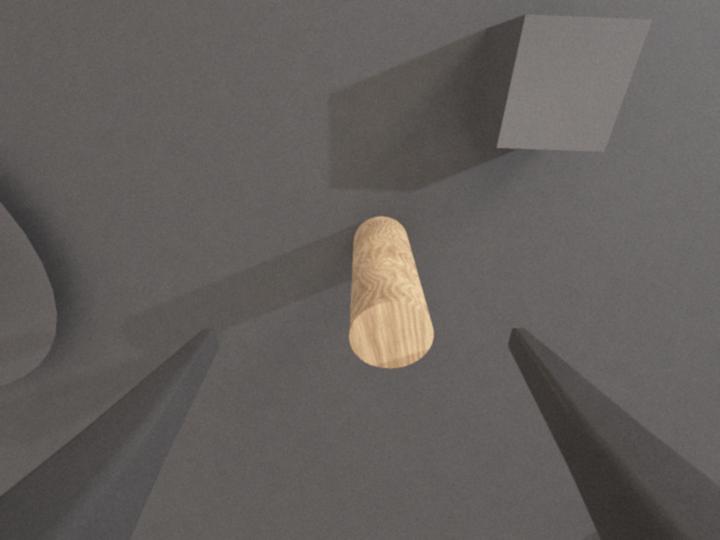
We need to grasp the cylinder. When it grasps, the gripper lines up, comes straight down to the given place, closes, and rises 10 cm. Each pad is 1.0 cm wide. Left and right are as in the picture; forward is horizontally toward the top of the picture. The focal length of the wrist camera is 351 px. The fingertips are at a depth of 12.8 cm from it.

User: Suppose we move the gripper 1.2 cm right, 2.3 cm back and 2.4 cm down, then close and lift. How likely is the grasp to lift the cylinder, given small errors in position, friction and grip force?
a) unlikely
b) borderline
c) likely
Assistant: a

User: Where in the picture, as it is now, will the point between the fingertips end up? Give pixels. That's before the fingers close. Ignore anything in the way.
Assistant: (389, 341)

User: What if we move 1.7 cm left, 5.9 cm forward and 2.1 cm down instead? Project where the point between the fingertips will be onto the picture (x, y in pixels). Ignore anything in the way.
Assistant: (314, 158)

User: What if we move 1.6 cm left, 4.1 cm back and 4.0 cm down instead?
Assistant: (331, 347)

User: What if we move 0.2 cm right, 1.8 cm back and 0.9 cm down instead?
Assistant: (368, 357)

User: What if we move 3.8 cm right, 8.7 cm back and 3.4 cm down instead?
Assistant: (429, 416)
